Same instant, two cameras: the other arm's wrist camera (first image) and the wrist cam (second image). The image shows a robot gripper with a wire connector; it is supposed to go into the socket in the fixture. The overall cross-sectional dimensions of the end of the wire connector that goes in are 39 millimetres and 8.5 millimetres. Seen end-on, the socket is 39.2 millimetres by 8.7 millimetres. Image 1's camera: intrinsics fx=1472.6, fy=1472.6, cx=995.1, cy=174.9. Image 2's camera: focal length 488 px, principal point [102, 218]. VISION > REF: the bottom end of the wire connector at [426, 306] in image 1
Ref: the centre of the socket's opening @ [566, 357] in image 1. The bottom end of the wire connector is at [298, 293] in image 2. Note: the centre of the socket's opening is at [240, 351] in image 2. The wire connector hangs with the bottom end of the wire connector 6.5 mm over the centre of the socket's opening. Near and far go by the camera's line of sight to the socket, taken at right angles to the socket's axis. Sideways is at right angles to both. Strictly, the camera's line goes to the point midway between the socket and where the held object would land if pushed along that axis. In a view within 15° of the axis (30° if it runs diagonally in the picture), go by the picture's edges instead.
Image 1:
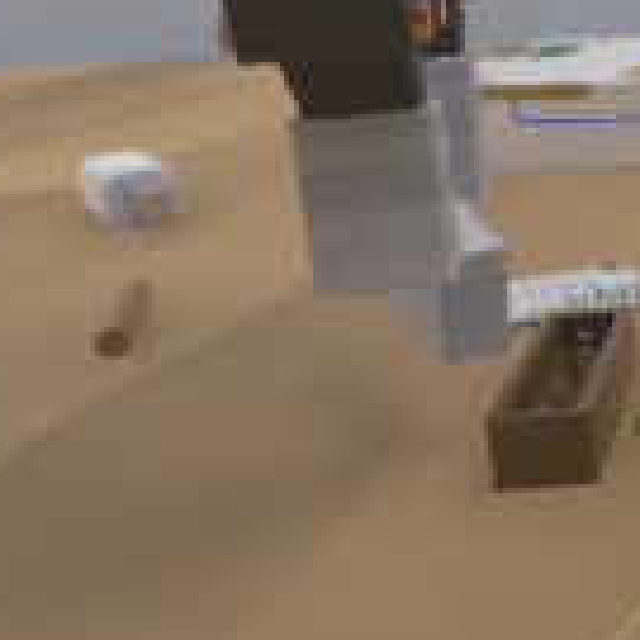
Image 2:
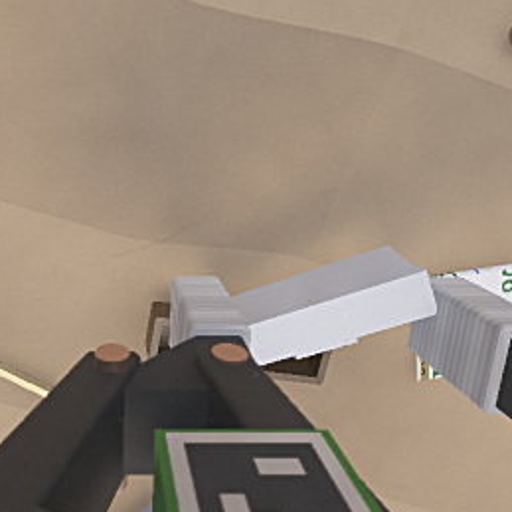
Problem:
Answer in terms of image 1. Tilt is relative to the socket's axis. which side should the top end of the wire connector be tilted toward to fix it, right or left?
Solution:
left
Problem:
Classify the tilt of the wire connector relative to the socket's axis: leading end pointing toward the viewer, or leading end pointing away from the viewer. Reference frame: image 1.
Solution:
away
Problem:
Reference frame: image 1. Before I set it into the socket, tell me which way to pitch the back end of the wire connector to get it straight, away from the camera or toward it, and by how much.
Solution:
Away from the camera by 7°
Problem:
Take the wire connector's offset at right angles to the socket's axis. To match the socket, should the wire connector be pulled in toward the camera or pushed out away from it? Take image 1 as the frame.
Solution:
Pulled in
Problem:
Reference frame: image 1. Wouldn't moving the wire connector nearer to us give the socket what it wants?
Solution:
Yes
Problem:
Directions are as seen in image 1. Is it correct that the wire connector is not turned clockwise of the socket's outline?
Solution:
Yes
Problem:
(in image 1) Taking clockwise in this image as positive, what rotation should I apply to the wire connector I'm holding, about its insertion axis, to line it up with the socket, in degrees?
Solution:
+31°
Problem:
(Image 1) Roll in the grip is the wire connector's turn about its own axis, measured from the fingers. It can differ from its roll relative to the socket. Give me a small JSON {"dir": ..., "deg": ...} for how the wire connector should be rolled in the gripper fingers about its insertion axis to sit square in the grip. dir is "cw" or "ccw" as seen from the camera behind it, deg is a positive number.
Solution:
{"dir": "cw", "deg": 24}
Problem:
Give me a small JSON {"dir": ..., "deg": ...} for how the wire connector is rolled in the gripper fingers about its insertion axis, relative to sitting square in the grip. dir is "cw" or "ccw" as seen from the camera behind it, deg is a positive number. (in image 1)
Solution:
{"dir": "ccw", "deg": 24}
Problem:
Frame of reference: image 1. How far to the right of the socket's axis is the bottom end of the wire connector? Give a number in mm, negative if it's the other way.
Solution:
-16.7
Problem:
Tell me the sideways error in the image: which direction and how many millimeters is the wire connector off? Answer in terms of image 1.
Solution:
Left, 16.7 mm
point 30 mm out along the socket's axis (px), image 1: [540, 135]
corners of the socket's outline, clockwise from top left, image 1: [557, 315], [618, 310], [577, 407], [502, 414]
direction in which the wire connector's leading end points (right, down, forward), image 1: [-0.03, 0.95, 0.32]
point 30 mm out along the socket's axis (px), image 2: [286, 438]
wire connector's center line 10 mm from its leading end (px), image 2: [311, 315]
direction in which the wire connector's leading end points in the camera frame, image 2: [0.12, -0.29, 0.95]
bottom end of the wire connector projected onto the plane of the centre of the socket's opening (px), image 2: [287, 281]
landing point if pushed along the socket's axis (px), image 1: [433, 351]
